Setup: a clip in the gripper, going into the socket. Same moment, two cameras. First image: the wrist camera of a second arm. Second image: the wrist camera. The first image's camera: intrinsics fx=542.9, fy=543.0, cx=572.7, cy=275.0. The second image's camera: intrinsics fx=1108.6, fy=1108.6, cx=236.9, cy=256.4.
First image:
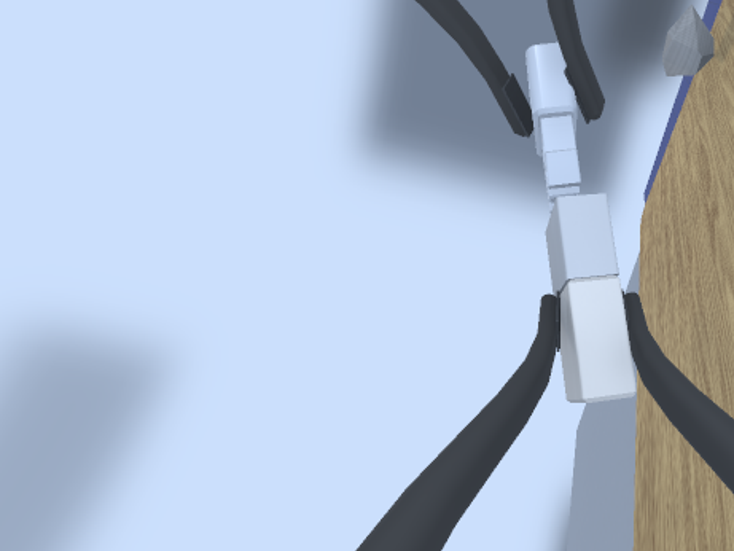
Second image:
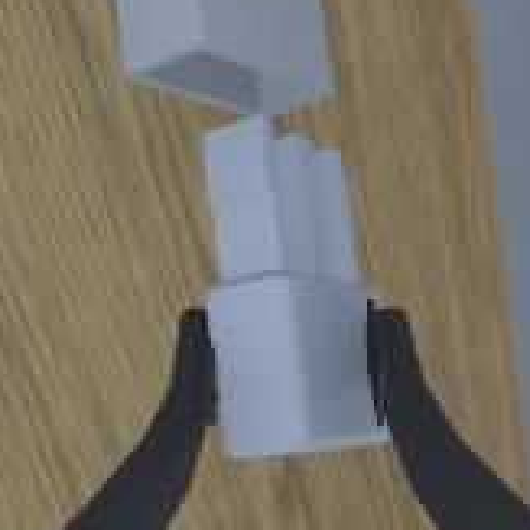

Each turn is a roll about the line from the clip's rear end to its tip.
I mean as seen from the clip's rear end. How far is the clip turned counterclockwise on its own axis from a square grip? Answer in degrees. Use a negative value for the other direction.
+29
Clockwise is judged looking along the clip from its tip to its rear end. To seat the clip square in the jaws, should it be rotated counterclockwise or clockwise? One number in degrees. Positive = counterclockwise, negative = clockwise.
+29
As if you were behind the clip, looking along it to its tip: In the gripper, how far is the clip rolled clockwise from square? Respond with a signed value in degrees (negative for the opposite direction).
-29
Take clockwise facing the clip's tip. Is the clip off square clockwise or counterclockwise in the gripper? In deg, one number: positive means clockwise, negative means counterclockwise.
+29
